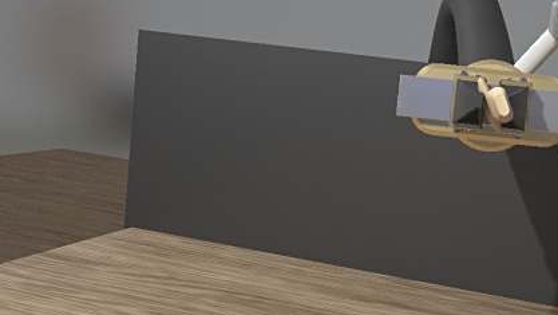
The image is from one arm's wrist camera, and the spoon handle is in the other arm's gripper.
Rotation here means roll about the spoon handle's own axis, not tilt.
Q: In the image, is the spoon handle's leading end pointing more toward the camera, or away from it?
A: Toward
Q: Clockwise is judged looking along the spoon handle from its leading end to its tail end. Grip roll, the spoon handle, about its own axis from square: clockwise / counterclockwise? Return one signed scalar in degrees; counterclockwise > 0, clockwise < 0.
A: 26
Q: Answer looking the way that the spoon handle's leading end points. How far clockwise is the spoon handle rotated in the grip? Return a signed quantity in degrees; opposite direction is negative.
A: 26
